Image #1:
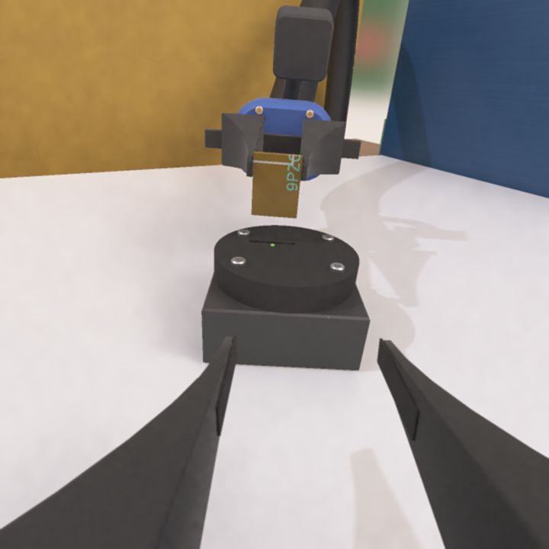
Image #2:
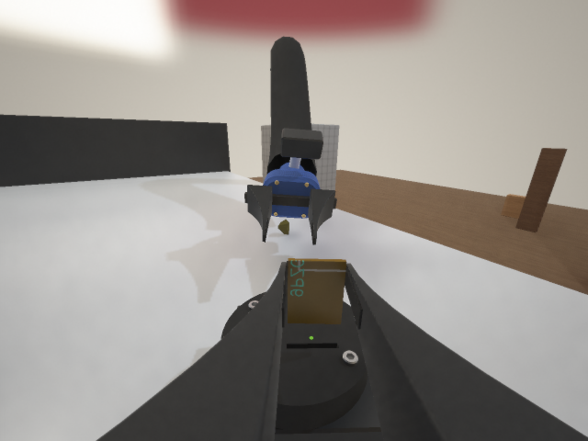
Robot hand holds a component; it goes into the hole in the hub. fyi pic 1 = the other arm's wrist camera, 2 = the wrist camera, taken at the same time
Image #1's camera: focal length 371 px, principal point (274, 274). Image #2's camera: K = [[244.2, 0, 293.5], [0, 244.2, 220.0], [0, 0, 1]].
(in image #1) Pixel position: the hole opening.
(272, 242)

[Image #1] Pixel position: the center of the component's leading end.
(274, 216)

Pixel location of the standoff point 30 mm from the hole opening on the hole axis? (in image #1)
(276, 187)

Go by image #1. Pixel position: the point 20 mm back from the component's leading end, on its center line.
(276, 178)

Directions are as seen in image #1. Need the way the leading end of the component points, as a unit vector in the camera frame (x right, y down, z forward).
[-0.07, 0.88, 0.47]

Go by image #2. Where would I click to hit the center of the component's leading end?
(314, 322)

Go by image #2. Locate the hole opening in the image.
(312, 345)

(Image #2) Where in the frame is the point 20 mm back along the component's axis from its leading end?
(315, 284)

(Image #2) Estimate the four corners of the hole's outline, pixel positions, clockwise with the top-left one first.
(286, 343), (337, 343), (338, 347), (286, 348)

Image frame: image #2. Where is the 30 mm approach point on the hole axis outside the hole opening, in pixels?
(314, 292)

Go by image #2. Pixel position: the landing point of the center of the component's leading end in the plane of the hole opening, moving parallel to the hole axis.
(312, 347)

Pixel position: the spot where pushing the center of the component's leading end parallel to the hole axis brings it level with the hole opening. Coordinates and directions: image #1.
(272, 241)

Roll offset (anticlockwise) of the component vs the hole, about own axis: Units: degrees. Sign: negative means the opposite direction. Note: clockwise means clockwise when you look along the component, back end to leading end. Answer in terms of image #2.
-3
